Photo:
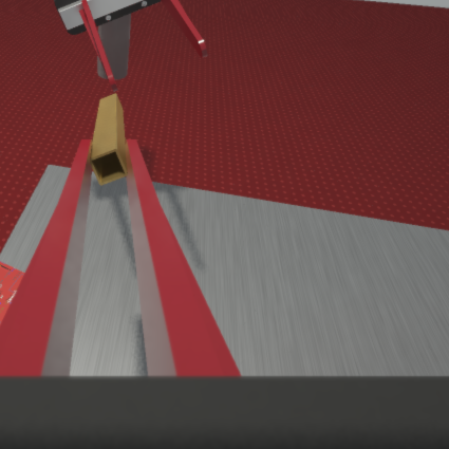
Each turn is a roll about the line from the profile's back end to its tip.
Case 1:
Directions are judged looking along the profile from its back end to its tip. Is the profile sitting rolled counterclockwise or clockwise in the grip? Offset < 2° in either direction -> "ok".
Counterclockwise

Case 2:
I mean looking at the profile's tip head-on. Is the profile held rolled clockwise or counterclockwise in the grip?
Clockwise

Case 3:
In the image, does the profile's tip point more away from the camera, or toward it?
Away

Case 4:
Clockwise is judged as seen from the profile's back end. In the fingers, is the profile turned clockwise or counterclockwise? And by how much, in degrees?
Counterclockwise, 22°
